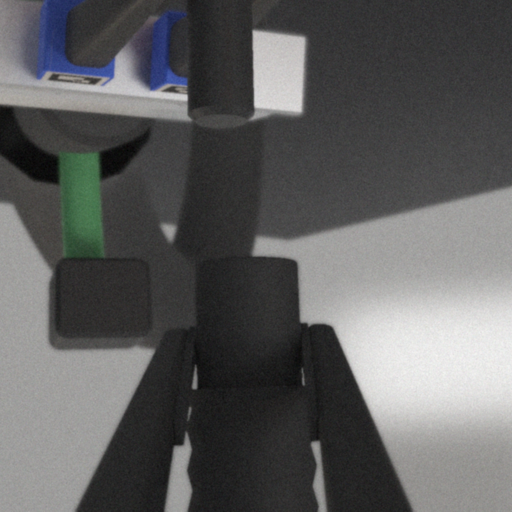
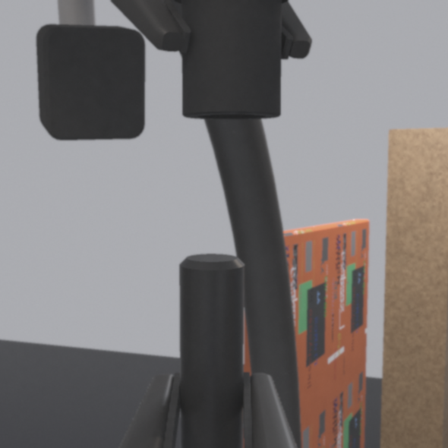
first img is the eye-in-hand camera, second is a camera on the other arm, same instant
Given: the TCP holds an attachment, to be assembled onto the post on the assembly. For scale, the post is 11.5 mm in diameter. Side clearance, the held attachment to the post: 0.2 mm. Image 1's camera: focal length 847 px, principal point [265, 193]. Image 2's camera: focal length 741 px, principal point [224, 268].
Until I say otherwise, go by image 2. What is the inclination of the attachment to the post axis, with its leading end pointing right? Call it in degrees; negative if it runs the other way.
+0.4
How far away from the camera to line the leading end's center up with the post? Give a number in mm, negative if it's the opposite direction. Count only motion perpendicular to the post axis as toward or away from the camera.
-2
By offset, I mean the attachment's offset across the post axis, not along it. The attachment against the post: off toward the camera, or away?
away
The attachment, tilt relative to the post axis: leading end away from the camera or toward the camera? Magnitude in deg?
Toward, 2.3°
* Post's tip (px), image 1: [221, 121]
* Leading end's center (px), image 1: [246, 263]
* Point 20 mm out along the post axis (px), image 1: [223, 237]
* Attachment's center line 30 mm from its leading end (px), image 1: [251, 452]
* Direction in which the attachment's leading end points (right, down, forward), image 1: [-0.03, -0.98, 0.22]
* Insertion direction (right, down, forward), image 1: [-0.02, -0.98, 0.18]
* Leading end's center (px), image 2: [231, 116]
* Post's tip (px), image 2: [211, 257]
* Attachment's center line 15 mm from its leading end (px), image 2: [231, 27]
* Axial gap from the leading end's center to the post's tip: 24 mm
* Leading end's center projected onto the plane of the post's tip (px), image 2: [230, 256]
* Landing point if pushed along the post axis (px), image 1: [243, 119]
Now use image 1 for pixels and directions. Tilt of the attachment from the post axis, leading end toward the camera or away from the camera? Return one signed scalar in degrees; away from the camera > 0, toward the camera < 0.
+2.3
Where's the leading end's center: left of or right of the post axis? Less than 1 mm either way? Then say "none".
Right
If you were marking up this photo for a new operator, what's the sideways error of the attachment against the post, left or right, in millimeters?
Right, 4 mm
